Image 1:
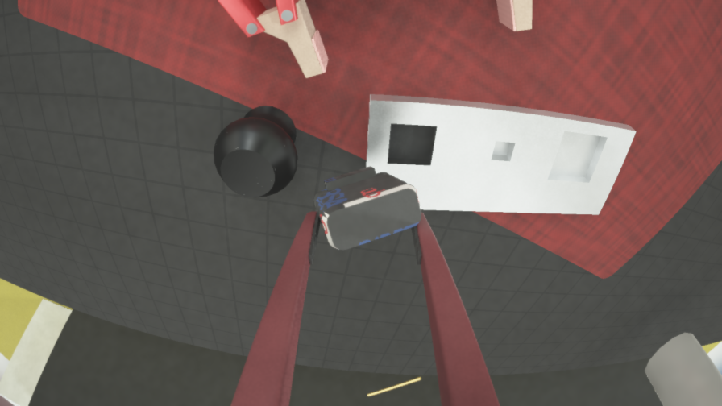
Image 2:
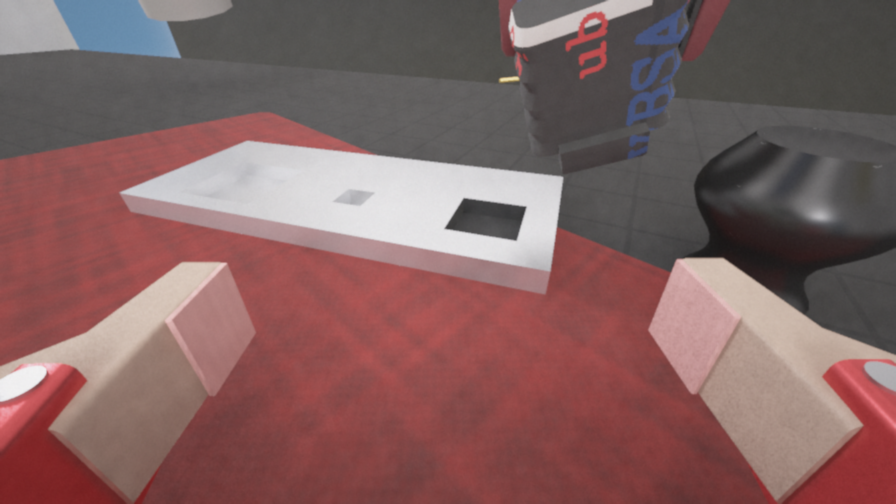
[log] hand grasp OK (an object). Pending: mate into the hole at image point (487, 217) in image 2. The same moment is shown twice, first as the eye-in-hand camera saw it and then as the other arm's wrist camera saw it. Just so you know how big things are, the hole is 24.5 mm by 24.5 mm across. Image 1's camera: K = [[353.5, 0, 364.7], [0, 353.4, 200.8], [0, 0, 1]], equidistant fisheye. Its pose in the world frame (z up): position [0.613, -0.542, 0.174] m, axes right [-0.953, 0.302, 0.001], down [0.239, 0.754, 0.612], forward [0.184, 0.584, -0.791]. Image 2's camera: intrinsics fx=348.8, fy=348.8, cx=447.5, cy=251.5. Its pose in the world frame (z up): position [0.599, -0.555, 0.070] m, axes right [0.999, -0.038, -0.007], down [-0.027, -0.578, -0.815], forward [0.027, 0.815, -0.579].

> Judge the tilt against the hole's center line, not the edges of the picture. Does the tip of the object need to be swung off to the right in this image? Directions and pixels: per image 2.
No.

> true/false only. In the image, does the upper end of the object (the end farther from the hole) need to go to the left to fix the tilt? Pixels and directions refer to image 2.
false

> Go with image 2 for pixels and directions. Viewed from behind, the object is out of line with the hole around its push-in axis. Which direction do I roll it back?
Clockwise

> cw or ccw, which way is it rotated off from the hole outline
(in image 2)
ccw

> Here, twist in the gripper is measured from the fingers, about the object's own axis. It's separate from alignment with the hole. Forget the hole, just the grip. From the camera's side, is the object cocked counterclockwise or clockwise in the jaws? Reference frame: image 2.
counterclockwise

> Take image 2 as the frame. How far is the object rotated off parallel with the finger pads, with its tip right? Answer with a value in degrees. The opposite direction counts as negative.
13

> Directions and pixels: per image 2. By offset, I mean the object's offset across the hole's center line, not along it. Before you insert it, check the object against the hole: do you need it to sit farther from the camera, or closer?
Closer

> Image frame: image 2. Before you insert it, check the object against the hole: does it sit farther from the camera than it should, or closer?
Farther

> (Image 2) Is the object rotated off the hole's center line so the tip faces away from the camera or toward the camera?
away

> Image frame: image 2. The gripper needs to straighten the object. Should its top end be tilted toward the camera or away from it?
away
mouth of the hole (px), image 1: [411, 145]
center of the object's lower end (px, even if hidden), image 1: [353, 195]
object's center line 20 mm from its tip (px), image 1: [361, 204]
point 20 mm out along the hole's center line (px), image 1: [416, 165]
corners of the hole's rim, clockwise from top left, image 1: [390, 123], [437, 126], [430, 165], [387, 163]
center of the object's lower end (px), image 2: [593, 141]
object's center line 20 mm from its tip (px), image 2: [593, 86]
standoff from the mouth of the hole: 24.4 mm
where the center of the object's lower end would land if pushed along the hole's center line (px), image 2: [578, 207]
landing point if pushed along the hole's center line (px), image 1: [354, 169]

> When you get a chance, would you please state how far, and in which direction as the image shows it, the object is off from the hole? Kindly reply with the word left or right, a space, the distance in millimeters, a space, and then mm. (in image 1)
left 32.2 mm
